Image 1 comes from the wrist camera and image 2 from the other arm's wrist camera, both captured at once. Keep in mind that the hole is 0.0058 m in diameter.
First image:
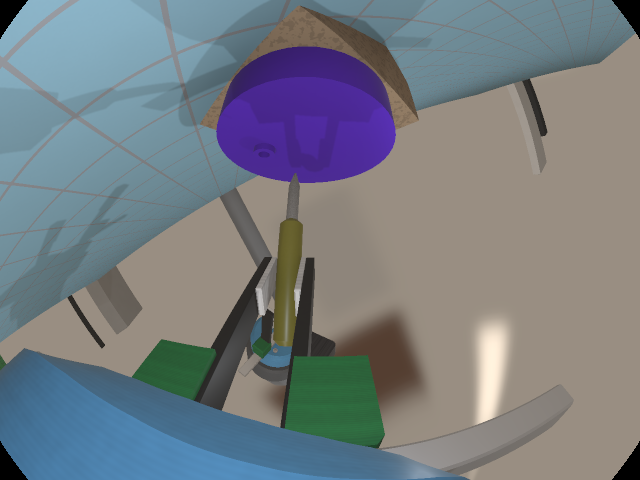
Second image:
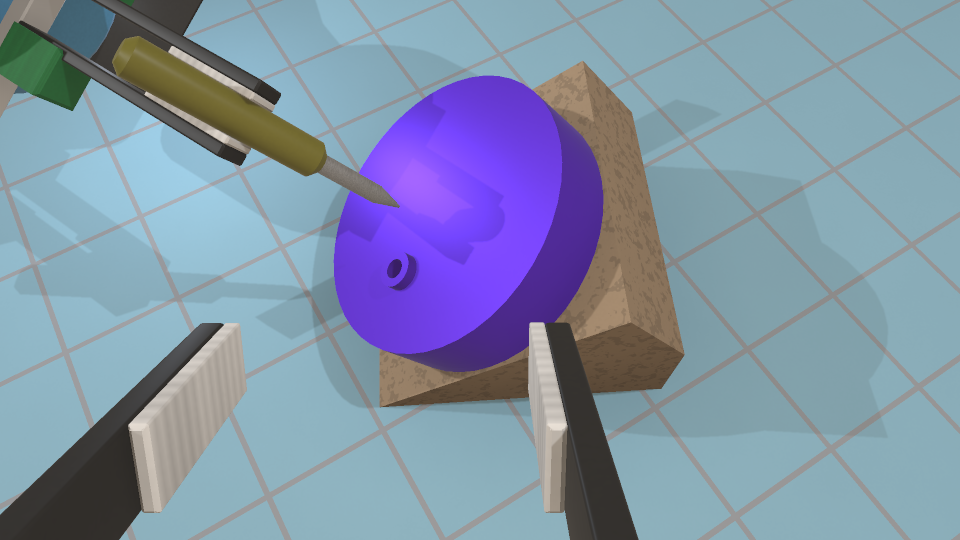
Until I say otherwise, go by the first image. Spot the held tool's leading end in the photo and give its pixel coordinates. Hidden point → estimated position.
(295, 173)
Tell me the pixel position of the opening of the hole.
(264, 154)
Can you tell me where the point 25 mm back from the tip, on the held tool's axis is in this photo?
(291, 220)
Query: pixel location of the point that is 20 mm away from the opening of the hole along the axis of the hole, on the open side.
(260, 191)
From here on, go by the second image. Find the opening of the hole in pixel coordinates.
(394, 268)
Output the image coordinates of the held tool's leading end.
(399, 206)
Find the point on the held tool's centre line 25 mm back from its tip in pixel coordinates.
(321, 163)
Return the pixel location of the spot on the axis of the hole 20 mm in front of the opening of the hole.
(341, 243)
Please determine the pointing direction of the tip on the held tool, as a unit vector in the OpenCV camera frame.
[0.72, 0.38, 0.58]
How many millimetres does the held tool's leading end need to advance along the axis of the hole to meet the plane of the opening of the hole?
10.5 mm
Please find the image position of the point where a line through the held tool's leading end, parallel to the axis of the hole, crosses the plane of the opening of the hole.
(425, 221)
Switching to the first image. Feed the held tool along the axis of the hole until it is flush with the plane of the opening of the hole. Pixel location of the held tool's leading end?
(296, 154)
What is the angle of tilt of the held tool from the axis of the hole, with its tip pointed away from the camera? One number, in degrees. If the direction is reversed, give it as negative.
10
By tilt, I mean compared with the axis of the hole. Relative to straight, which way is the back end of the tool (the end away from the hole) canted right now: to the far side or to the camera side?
Camera side
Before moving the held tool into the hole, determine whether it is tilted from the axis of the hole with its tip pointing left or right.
right
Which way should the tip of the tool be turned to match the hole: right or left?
Left
